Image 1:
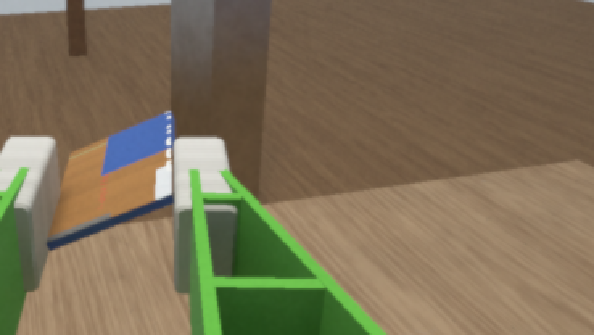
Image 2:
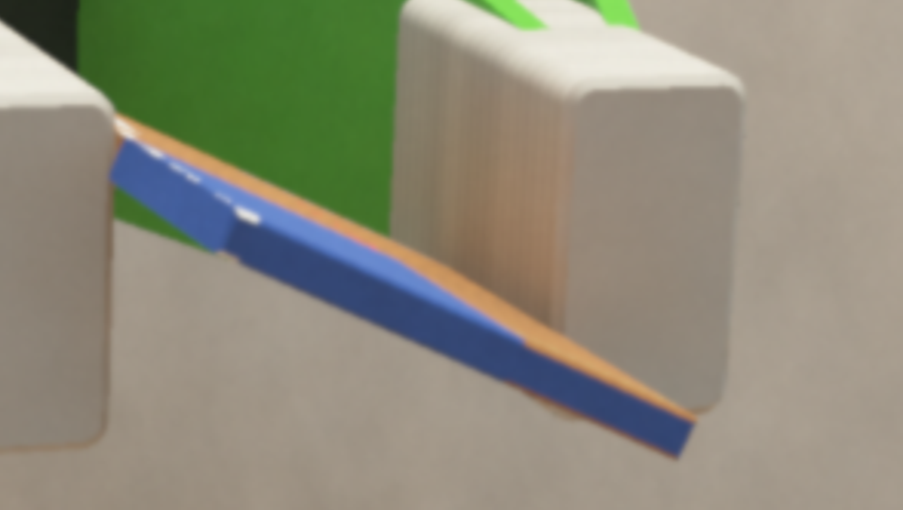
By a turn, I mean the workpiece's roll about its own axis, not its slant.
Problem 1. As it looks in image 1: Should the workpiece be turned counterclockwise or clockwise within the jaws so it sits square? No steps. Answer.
Clockwise

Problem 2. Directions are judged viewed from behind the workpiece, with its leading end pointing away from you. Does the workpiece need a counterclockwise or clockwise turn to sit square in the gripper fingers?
Clockwise
